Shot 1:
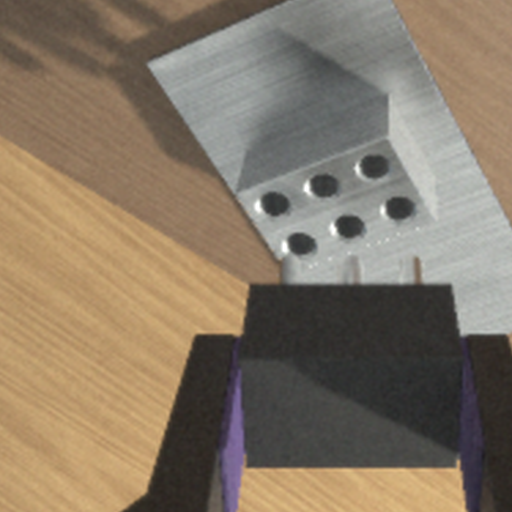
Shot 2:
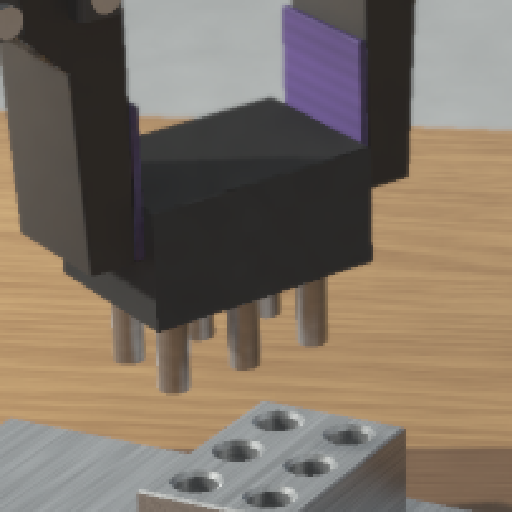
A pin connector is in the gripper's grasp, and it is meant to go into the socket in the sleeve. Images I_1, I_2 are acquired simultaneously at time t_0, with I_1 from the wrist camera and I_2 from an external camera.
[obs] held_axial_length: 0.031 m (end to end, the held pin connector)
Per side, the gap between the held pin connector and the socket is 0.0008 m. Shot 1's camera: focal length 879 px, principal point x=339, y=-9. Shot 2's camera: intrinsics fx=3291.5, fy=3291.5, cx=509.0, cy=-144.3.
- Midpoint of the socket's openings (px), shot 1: x=336, y=208
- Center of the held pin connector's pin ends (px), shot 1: x=350, y=289
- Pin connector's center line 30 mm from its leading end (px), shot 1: x=351, y=410
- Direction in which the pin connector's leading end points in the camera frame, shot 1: [0.01, -0.37, 0.93]
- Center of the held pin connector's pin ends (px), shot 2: x=221, y=348
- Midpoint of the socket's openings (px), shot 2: x=274, y=457
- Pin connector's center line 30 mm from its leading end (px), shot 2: x=215, y=158
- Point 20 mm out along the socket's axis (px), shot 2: x=271, y=329
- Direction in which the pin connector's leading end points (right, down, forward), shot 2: [0.00, 0.95, 0.31]
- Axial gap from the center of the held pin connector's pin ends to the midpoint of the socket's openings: 15.6 mm
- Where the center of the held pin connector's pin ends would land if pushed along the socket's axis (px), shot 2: x=223, y=447
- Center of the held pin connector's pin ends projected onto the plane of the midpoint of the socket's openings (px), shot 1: x=354, y=236
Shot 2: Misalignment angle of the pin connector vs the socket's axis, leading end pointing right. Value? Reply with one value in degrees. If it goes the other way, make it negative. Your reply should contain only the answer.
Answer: 0.7
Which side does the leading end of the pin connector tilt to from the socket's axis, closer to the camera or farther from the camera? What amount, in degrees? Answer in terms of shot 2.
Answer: Farther, 4.5°
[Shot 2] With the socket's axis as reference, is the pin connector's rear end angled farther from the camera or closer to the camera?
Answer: Closer
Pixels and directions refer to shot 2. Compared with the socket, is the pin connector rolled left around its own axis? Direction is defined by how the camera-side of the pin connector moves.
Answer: Yes
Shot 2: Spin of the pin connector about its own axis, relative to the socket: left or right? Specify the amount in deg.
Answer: Left, 26.4°
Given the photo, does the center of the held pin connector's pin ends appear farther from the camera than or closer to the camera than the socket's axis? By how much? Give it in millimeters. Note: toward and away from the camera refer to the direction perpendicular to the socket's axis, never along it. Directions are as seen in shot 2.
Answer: Farther, 4.1 mm
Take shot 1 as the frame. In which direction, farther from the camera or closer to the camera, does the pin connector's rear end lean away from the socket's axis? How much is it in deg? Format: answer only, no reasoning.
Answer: Closer, 3.5°
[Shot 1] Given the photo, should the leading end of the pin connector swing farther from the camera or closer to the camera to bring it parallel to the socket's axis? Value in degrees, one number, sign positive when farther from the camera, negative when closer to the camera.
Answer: -3.5
